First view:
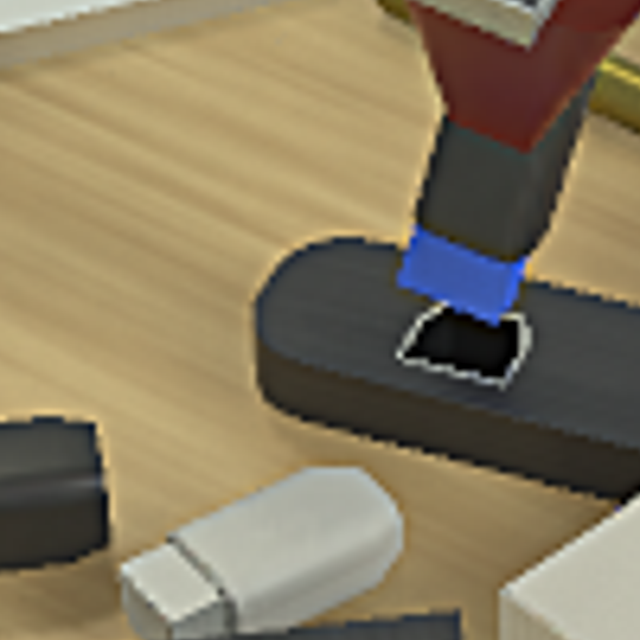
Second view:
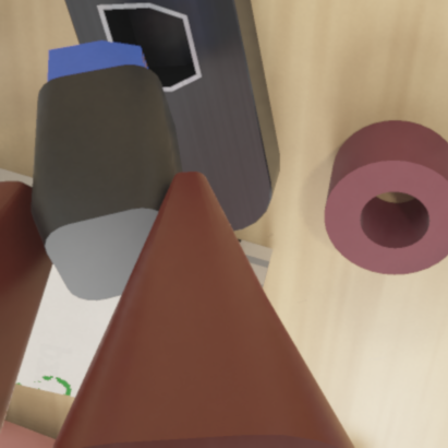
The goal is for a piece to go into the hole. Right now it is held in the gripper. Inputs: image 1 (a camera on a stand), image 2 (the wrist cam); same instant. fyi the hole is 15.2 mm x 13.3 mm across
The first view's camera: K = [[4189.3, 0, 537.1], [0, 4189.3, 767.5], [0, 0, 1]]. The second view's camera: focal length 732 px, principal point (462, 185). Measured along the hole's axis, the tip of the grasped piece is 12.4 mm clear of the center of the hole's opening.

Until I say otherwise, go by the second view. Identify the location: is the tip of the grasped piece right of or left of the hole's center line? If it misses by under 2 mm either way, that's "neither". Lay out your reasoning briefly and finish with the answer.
Leading end at (108, 80), hole at (152, 48)
Gap along the axis ≈ 12.4 mm
Pushed straight in, it lands at (132, 50)
Its miss has a component of 20.5 px left
Scale that way ≈ 5.67 px/mm
Offset = 20.5 / 5.67 = 3.6 mm
Final answer: left

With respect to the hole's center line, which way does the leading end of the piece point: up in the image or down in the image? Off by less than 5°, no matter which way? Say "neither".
up

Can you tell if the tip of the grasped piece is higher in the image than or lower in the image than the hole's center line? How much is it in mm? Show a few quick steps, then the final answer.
Leading end at (108, 80), hole at (152, 48)
Gap along the axis ≈ 12.4 mm
Pushed straight in, it lands at (132, 50)
Its miss has a component of 1.8 px down in the image
Scale that way ≈ 5.41 px/mm
Offset = 1.8 / 5.41 = 0.3 mm
Final answer: lower, 0.3 mm

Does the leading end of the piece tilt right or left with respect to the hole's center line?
left
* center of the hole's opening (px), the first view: (469, 340)
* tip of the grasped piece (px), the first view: (460, 289)
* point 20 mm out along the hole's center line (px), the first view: (468, 230)
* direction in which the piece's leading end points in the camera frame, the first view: [-0.28, 0.80, 0.53]
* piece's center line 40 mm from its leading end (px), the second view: (118, 249)
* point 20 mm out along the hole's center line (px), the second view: (114, 98)
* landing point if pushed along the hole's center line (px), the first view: (461, 356)

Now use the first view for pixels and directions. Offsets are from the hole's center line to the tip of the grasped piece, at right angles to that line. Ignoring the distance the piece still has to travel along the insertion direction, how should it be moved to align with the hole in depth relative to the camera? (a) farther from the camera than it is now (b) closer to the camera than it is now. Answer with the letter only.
a
